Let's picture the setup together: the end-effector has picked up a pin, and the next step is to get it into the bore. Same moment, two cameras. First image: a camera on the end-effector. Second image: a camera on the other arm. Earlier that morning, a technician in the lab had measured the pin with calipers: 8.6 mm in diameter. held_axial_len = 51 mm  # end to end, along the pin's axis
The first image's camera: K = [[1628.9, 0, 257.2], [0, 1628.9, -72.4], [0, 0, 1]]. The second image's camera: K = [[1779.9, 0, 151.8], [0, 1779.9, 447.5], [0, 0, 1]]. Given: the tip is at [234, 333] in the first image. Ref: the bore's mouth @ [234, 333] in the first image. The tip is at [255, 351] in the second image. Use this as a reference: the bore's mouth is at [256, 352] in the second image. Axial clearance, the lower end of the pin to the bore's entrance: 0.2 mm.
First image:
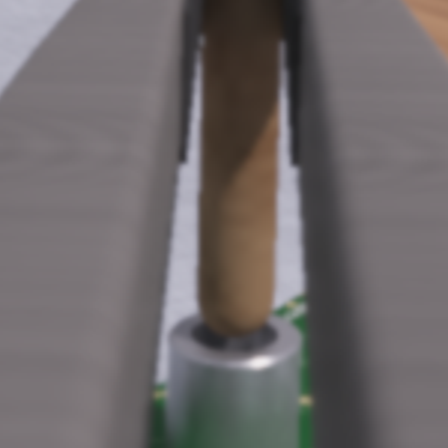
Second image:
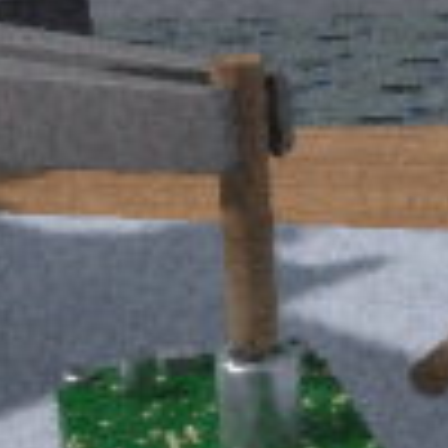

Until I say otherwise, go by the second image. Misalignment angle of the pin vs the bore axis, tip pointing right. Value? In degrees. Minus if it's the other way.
0

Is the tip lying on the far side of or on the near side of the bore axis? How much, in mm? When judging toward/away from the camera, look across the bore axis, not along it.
0 mm
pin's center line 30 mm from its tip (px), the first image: [241, 64]
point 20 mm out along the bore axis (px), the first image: [239, 156]
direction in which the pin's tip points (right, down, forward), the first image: [-0.03, 0.98, 0.17]
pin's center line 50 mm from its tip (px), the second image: [237, 65]
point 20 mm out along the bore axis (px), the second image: [248, 242]
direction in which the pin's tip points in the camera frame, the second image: [0.08, 0.90, 0.42]
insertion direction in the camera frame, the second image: [0.08, 0.90, 0.42]
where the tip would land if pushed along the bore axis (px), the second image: [255, 352]
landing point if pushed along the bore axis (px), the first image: [234, 334]

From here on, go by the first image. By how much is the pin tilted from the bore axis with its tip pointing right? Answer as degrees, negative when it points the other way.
0

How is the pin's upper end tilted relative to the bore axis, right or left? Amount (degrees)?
0°
